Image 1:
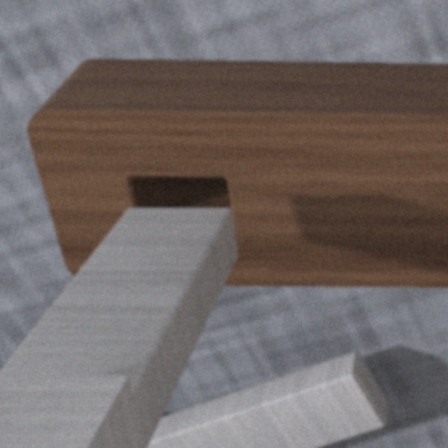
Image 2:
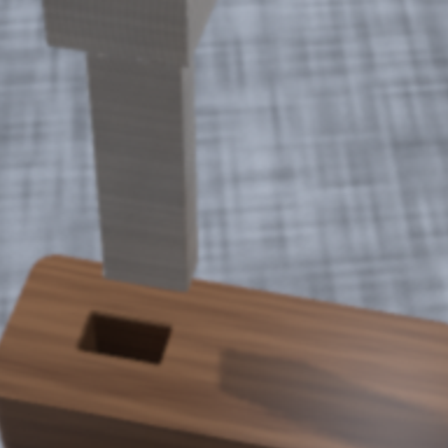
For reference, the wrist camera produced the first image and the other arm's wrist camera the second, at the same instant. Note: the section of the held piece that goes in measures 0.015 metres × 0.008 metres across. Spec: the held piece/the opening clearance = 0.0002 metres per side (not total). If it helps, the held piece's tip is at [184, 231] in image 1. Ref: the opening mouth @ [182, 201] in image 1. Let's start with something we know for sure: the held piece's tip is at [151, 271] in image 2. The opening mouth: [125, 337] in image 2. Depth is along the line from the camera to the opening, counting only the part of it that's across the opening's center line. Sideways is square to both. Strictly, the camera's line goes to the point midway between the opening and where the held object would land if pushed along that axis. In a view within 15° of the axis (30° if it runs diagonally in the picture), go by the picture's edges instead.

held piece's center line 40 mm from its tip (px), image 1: [93, 379]
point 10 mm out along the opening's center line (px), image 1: [166, 232]
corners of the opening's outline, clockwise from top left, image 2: [91, 311], [173, 326], [160, 364], [77, 348]
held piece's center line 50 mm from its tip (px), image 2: [139, 44]
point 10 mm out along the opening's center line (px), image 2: [121, 304]
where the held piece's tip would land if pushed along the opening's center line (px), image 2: [157, 325]
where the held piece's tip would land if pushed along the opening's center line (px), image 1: [208, 181]

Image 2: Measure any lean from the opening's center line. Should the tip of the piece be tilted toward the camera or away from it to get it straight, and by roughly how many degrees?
Away from the camera, 6°

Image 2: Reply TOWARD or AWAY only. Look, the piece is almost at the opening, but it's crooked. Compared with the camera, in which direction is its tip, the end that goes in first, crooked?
TOWARD

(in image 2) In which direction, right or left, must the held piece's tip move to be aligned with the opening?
left

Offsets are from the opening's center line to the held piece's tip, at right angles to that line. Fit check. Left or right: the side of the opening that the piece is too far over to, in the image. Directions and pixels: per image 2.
Right

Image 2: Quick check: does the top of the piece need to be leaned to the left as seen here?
Yes.

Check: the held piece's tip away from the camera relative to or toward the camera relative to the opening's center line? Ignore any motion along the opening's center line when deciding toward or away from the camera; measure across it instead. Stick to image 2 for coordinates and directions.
away

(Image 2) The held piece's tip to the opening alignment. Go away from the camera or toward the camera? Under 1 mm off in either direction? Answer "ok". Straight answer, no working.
toward

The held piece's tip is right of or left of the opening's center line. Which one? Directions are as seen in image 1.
right

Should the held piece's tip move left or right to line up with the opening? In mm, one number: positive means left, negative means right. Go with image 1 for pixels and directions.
2.2
